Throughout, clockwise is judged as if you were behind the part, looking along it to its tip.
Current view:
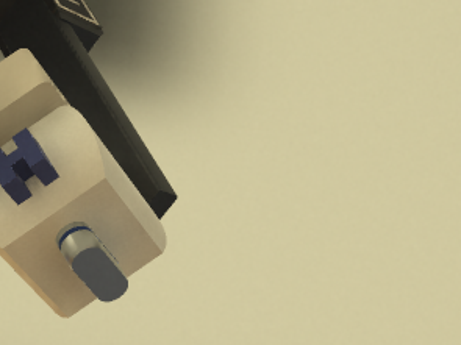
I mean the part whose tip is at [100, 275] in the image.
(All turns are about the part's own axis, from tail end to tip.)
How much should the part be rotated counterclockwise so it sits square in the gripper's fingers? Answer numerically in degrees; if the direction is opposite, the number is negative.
-25
